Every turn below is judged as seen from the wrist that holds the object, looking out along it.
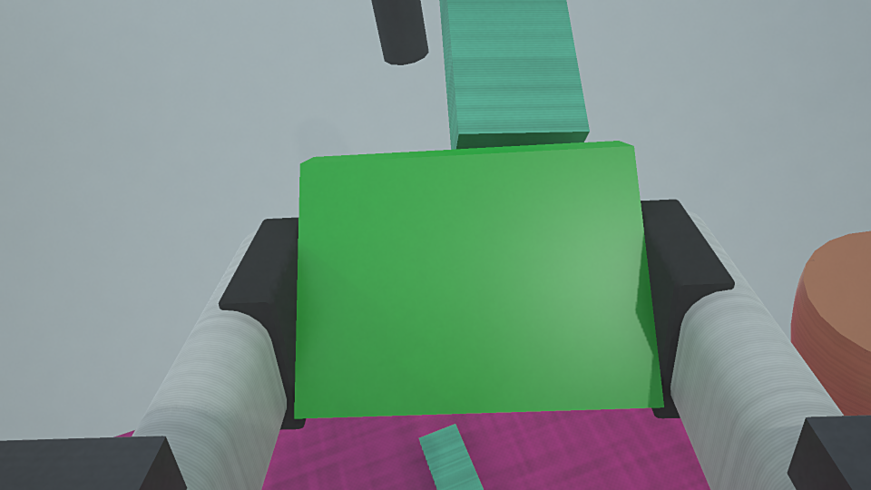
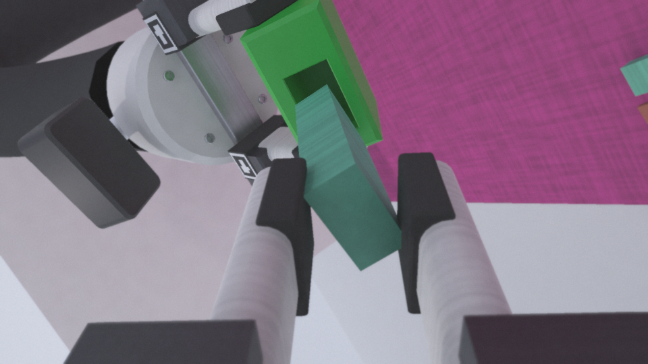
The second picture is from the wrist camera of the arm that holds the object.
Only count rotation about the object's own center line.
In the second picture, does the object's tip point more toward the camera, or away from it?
Away
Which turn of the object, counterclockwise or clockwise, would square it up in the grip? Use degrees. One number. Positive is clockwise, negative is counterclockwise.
+29
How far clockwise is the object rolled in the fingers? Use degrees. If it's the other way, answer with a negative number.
-29
